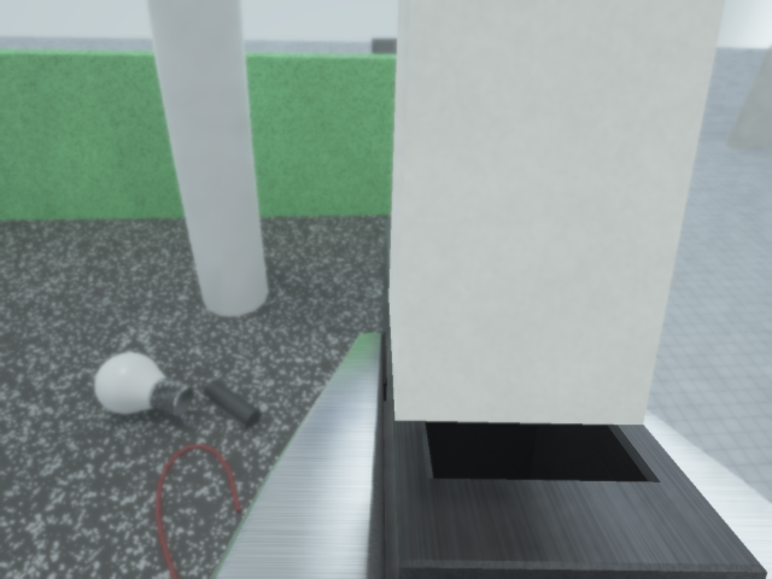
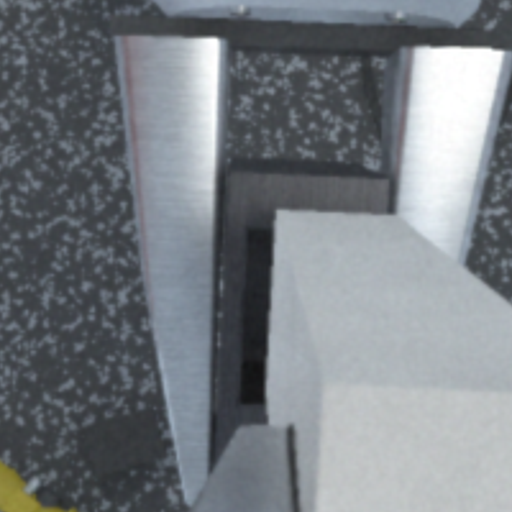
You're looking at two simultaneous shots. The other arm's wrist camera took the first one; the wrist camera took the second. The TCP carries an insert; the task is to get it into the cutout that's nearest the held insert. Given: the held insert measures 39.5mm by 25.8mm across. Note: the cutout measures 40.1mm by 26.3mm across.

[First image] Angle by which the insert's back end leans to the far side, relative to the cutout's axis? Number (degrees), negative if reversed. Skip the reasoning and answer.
1

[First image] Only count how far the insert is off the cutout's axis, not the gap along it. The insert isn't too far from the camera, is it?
No, it isn't.

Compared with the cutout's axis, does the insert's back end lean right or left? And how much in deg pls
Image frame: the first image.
0 deg
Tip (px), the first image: [483, 344]
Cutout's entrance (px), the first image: [504, 391]
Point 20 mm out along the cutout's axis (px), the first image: [518, 269]
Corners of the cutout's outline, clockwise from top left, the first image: [413, 337], [549, 339], [650, 477], [433, 474]
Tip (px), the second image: [331, 304]
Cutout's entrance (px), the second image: [301, 321]
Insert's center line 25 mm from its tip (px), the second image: [340, 328]
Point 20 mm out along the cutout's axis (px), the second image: [306, 339]
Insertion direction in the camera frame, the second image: [0.04, -0.18, 0.98]
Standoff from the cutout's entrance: 10.7 mm
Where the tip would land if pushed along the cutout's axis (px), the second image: [327, 296]
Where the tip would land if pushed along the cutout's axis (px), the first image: [477, 411]

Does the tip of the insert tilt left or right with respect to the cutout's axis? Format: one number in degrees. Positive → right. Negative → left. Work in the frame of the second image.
0
